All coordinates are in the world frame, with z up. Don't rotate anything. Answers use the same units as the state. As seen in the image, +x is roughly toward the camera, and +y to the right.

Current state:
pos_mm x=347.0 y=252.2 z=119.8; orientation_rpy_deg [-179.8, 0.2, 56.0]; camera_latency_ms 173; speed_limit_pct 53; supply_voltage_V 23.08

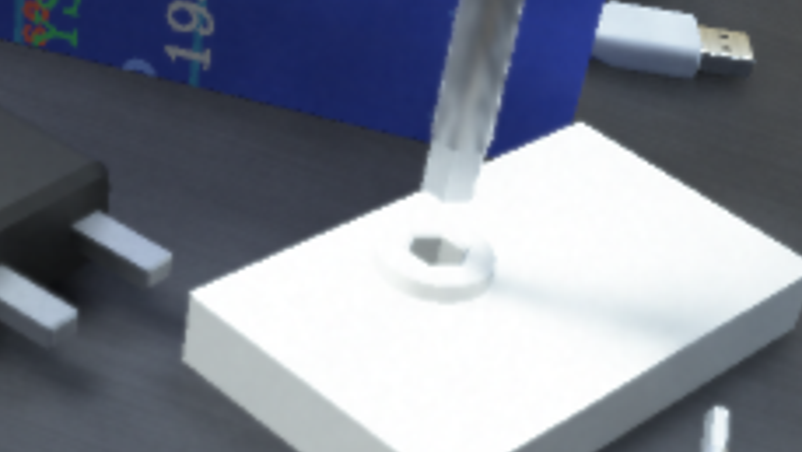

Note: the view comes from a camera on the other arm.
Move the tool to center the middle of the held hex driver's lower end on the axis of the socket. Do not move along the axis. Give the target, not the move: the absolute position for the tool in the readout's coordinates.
x=346.8 y=252.3 z=119.8
